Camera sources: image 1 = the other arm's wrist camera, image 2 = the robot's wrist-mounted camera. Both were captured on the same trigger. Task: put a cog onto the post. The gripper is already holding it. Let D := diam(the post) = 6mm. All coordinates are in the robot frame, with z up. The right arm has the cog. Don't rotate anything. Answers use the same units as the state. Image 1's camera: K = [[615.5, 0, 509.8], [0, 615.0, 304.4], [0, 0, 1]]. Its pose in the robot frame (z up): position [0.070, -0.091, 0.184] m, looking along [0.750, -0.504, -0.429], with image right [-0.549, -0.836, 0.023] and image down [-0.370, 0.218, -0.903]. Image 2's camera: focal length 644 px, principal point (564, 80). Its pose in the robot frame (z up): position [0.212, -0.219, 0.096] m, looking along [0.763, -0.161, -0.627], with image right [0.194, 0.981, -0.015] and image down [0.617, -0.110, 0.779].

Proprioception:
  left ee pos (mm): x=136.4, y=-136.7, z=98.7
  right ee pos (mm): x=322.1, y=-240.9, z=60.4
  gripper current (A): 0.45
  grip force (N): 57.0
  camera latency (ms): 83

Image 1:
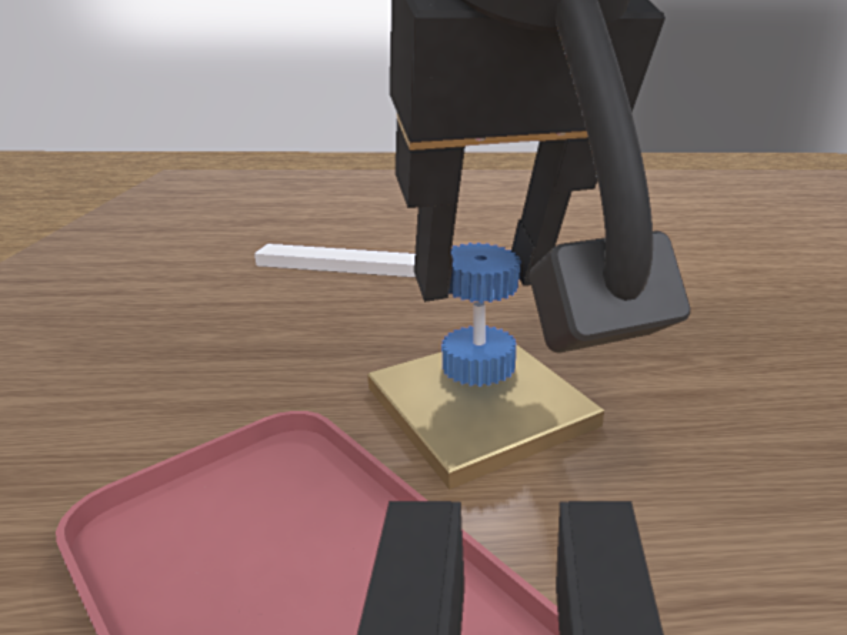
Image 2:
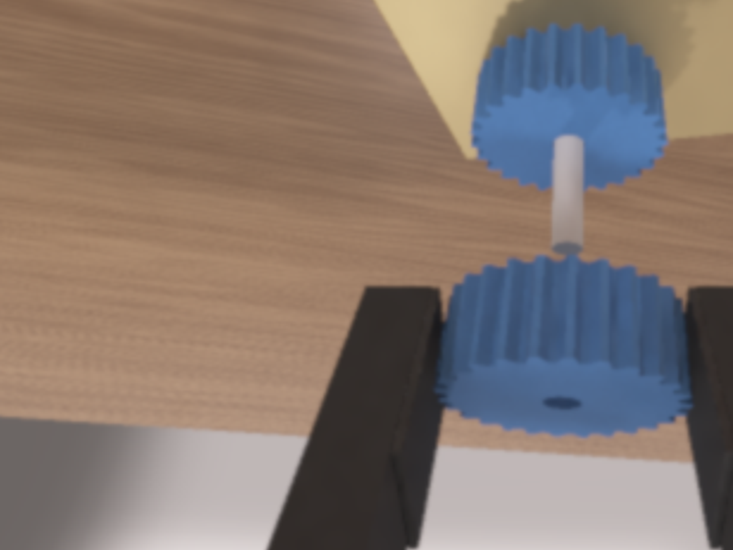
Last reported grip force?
57.0 N

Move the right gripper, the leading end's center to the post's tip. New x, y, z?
x=322.0, y=-240.8, z=49.3
